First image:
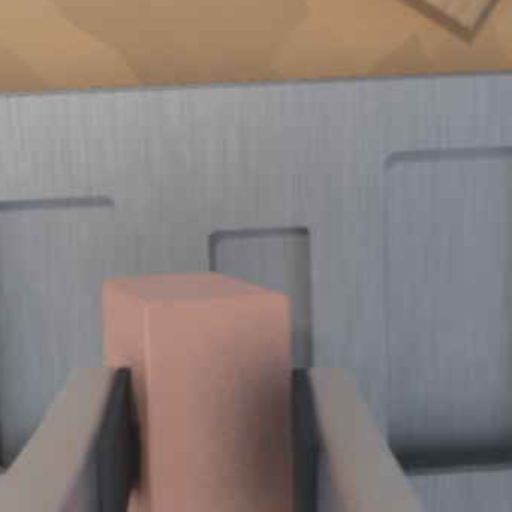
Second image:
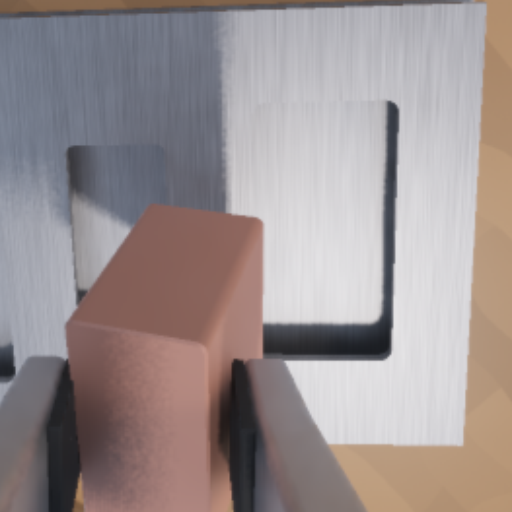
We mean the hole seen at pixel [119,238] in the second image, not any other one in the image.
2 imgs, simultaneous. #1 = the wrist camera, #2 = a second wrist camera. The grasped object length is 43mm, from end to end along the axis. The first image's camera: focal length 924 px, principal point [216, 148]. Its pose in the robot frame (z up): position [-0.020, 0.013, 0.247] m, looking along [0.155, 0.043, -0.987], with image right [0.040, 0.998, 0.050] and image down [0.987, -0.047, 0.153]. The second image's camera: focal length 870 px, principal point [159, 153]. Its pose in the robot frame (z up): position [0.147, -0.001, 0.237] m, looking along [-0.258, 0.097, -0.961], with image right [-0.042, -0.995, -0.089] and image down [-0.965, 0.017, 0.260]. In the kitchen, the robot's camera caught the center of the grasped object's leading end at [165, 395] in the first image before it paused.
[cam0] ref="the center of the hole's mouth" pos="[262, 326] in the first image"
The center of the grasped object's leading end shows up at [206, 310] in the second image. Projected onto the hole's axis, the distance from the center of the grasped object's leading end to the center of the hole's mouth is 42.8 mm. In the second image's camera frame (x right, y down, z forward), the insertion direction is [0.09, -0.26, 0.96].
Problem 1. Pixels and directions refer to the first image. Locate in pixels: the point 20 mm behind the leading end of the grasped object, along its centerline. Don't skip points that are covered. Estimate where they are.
[188, 418]

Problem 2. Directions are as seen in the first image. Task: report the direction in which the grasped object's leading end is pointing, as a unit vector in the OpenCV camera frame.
[-0.28, 0.04, 0.96]

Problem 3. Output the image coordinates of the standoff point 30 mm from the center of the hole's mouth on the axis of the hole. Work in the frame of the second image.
[102, 282]

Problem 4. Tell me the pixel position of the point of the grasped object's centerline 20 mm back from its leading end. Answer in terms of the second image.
[179, 366]

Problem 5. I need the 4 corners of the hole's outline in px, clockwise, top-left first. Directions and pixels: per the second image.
[64, 145], [164, 144], [171, 326], [77, 325]

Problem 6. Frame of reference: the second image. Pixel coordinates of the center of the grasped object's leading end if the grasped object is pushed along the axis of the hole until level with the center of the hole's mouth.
[212, 241]

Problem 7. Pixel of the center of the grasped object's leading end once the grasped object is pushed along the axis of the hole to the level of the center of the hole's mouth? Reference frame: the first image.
[165, 327]

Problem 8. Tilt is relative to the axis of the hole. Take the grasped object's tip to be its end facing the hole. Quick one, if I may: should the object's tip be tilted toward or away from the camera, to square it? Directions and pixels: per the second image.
Away

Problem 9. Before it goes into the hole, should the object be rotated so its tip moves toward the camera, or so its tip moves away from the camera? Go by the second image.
It should be rotated so its tip moves away from the camera.

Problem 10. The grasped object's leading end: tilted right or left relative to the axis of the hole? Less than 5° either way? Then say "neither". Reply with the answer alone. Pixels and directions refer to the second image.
Right

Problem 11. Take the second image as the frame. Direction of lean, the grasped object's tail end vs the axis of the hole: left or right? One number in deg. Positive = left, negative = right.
11

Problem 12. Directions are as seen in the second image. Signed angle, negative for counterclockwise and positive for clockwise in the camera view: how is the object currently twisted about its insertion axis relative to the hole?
2°

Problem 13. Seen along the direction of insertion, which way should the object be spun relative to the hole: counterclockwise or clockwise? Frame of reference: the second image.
It should be spun counterclockwise.

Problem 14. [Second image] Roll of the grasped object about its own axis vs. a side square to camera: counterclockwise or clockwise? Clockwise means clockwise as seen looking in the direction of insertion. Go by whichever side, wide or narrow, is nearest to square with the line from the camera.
Counterclockwise

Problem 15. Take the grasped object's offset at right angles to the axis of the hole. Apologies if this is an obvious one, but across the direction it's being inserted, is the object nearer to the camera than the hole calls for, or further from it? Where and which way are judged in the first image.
nearer

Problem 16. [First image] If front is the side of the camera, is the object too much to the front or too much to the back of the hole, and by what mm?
Too much to the front, 3.6 mm.

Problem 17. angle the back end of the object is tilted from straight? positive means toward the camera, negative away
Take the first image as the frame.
+9°

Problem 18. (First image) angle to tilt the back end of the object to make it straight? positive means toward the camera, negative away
-9°
